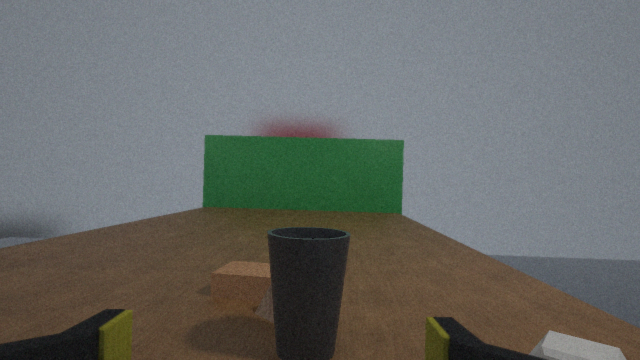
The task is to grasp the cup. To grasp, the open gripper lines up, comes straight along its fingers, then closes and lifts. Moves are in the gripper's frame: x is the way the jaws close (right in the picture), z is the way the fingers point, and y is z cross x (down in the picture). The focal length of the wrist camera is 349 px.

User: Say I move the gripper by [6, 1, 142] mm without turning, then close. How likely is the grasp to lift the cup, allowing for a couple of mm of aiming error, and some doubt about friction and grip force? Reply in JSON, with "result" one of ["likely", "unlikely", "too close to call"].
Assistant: {"result": "unlikely"}

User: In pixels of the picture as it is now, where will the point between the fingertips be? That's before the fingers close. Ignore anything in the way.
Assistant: [307, 254]

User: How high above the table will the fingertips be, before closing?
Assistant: 82 mm

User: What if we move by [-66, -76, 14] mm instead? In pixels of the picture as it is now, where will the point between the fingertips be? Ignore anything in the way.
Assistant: [112, 116]

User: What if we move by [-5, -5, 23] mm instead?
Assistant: [273, 303]
